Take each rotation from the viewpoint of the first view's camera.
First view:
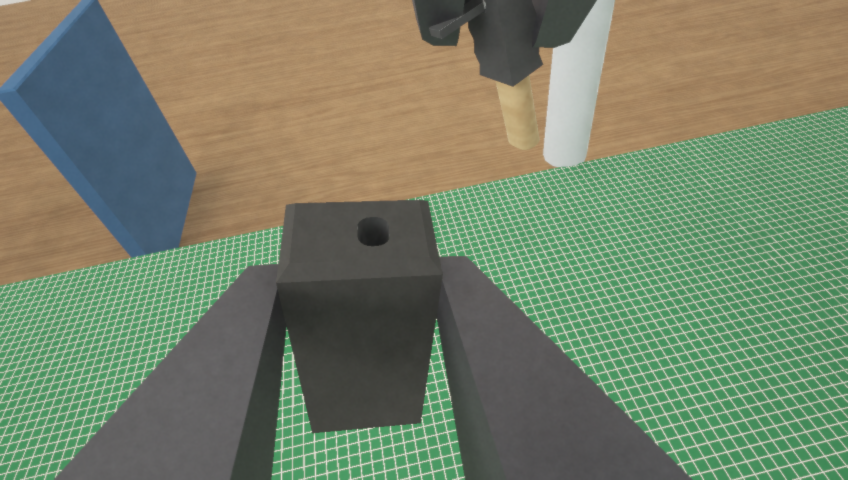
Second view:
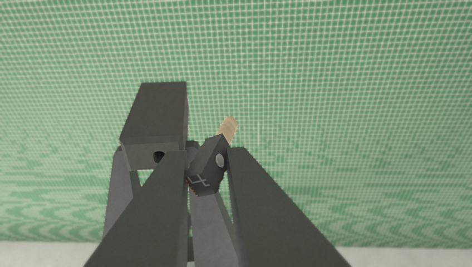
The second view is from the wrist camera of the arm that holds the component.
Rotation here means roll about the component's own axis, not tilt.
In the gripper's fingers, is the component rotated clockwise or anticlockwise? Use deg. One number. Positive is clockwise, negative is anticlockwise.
-29
